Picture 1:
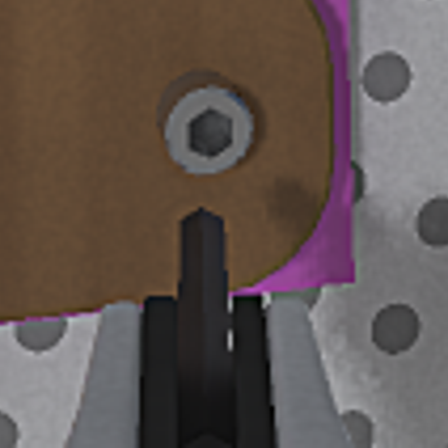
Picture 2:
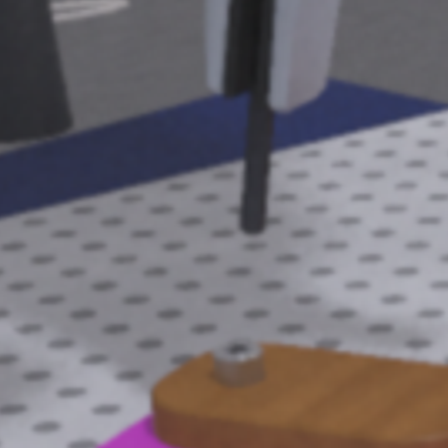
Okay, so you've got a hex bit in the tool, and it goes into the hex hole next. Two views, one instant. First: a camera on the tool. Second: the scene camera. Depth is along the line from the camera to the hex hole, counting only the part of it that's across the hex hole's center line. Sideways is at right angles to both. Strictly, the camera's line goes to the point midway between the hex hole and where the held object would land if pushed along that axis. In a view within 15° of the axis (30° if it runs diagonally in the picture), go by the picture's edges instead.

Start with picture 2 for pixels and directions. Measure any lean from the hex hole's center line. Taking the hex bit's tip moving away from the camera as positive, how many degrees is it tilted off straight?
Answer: 6°

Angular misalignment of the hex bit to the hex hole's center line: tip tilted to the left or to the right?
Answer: left

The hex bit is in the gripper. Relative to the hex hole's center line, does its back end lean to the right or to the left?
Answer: right

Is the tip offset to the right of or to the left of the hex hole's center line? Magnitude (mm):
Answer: 3.7 mm right

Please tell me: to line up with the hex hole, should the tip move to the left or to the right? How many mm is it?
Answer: 3.7 mm left

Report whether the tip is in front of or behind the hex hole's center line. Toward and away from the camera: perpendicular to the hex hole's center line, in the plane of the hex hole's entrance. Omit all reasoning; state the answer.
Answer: in front

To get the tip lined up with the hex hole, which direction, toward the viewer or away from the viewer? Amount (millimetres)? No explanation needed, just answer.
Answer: 2.7 mm away
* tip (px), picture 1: [201, 231]
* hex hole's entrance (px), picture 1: [210, 133]
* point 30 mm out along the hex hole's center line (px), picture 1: [298, 297]
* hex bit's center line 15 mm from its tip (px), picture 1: [204, 329]
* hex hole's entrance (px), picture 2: [237, 349]
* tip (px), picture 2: [251, 231]
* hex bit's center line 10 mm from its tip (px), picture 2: [257, 167]
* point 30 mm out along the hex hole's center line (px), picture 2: [219, 155]
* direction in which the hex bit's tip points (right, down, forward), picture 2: [-0.15, 0.85, 0.50]
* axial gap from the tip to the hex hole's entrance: 19.1 mm
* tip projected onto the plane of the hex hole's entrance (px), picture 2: [262, 353]
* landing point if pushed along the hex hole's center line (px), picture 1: [156, 134]
